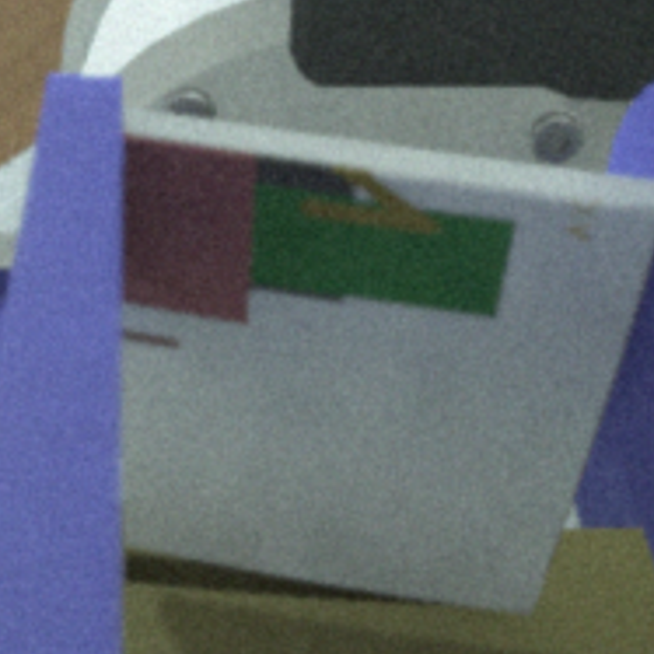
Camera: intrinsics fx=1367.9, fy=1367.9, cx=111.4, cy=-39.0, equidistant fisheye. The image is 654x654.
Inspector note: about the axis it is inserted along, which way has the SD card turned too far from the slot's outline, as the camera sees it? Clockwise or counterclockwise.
clockwise
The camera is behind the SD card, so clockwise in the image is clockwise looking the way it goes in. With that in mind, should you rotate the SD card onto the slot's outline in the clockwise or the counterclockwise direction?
Rotate it in the counterclockwise direction.
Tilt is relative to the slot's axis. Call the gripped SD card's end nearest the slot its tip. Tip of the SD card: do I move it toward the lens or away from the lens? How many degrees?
Toward the lens, 10°
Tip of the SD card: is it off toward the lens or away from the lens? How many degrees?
Away from the lens, 10°
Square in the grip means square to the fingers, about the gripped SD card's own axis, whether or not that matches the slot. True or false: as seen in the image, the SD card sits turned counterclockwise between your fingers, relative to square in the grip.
False
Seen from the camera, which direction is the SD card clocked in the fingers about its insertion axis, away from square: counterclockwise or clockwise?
clockwise
